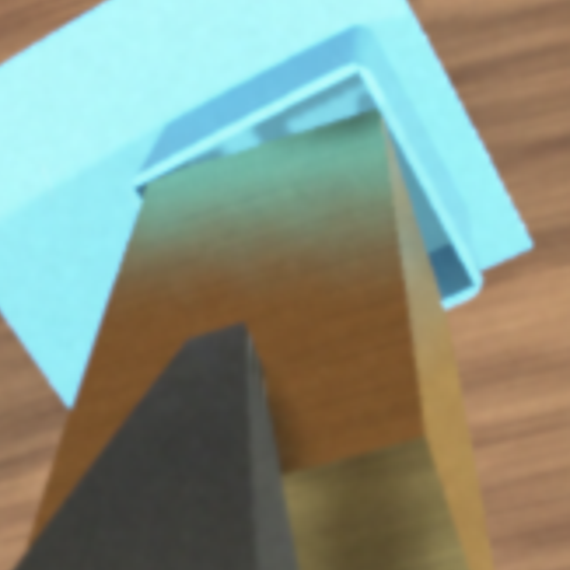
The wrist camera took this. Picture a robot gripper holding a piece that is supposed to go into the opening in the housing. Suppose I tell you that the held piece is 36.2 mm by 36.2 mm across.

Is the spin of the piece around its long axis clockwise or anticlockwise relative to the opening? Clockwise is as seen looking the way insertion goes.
clockwise
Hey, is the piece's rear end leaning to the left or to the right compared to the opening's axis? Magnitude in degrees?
right, 3 deg
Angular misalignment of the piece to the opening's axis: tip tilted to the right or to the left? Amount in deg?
left, 3 deg
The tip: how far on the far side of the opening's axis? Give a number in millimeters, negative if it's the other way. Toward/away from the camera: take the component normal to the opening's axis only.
0.1
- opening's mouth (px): (306,235)
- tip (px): (301,249)
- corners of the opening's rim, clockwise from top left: (133,188), (359,69), (476,286), (259,387)
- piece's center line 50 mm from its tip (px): (295,407)
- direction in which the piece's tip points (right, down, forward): [0.00, -0.60, 0.80]
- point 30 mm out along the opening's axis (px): (294,311)
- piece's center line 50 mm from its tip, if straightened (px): (276,399)
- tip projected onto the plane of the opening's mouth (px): (303,235)
